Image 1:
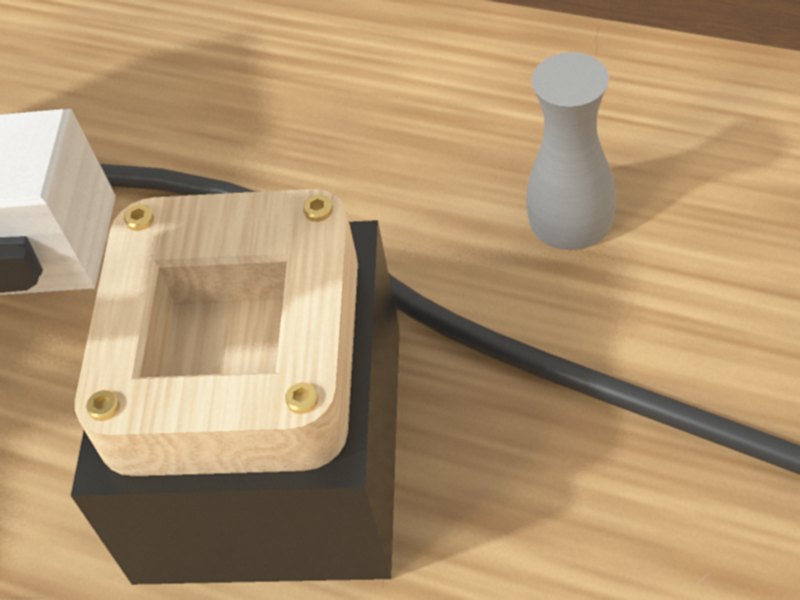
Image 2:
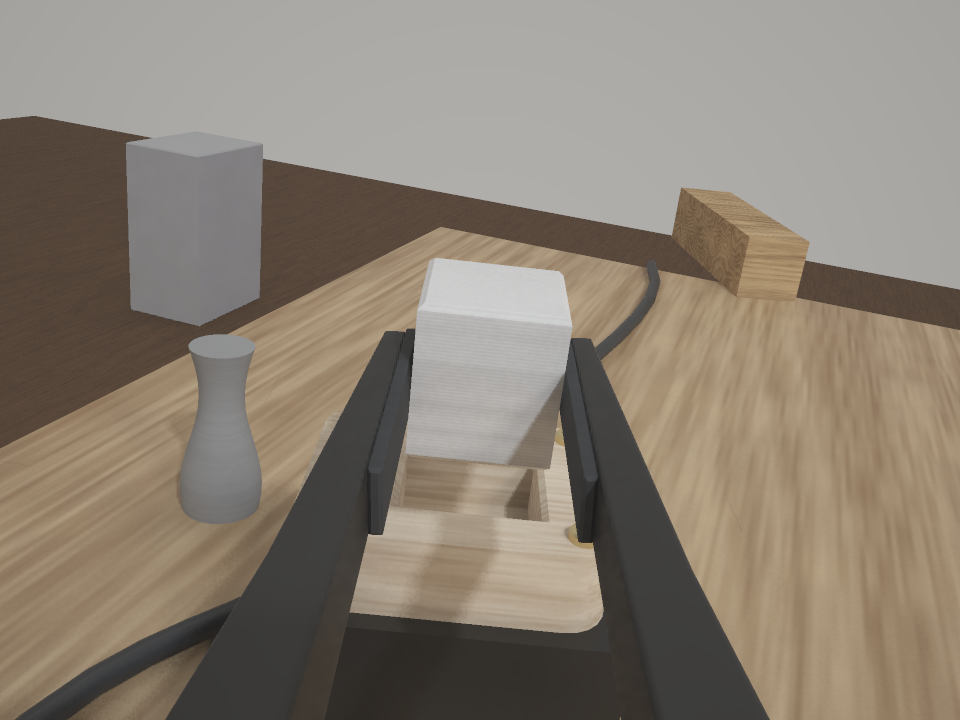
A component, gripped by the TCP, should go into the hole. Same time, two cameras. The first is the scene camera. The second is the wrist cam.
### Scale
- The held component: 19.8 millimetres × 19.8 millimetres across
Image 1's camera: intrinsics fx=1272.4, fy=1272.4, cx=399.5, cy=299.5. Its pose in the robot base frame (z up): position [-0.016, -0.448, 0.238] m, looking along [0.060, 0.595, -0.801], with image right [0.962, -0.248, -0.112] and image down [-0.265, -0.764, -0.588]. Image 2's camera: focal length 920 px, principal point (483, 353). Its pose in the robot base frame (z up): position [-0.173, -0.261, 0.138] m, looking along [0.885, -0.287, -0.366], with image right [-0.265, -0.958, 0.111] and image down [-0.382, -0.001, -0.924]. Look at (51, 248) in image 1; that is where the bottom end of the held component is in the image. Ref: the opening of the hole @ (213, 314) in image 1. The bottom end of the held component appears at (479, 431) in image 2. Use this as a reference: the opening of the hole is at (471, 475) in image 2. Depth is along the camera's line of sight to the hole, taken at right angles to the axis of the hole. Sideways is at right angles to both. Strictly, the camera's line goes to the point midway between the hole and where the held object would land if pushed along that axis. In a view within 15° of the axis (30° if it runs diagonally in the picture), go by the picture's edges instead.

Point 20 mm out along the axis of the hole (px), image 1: (186, 245)
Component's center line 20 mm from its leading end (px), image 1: (3, 168)
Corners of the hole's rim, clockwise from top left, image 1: (157, 264), (285, 257), (274, 368), (137, 374)
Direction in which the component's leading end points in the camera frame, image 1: [0.15, 0.59, 0.79]
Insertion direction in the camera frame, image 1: [0.11, 0.59, 0.80]
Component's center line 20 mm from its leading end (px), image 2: (494, 305)
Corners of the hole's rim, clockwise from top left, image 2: (409, 437), (536, 450), (543, 518), (397, 503)
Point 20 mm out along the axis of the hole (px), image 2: (484, 372)
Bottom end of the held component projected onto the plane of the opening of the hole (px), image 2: (464, 548)
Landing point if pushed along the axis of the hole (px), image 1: (88, 317)

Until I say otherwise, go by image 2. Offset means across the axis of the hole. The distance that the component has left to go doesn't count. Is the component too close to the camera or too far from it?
Too close

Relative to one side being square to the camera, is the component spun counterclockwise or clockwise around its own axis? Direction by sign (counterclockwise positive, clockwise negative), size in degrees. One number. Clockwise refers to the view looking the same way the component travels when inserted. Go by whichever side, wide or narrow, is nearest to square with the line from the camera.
1.8

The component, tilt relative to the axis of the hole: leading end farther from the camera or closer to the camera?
Farther

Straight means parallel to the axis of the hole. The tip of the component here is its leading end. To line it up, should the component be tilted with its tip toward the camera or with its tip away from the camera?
Tilt it 2.5° with its tip toward the camera.
